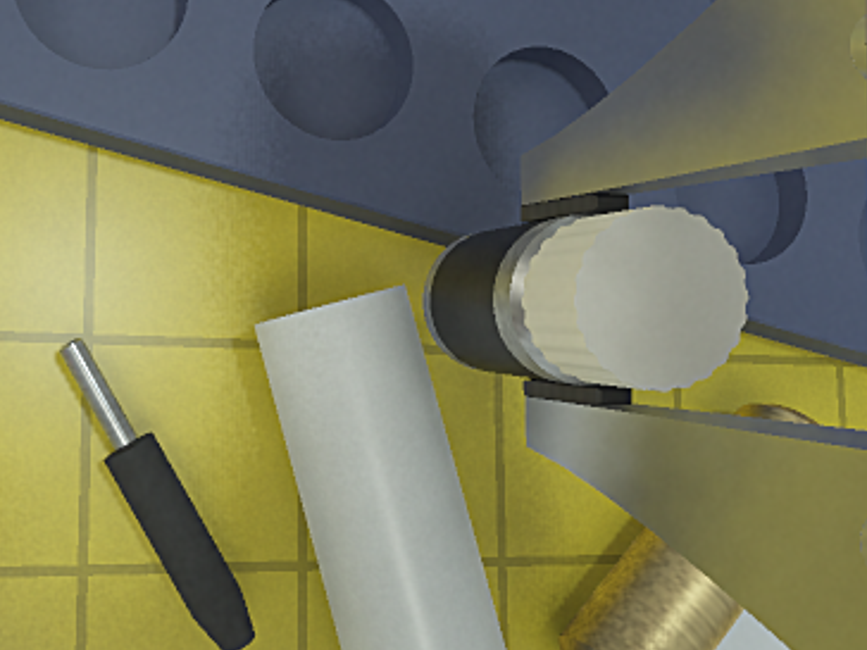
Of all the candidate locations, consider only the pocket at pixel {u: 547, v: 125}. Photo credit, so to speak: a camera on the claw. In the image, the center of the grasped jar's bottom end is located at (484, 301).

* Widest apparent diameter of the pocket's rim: 162 px
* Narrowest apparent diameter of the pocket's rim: 140 px
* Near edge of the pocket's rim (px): (479, 148)
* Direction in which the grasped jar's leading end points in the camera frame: [-0.12, 0.00, 0.99]
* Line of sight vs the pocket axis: 36.3°
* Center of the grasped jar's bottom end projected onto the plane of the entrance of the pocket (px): (447, 309)
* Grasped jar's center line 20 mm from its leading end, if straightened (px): (564, 284)
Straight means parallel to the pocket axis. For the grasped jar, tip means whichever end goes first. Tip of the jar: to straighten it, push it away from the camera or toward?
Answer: Toward
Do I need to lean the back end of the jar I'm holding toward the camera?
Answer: No.
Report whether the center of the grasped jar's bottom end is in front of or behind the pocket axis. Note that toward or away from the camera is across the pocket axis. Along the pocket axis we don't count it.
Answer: In front
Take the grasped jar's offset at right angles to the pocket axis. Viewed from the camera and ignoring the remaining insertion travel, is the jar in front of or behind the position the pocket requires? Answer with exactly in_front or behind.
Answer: in_front
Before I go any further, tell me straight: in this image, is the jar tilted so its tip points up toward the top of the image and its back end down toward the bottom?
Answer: Yes
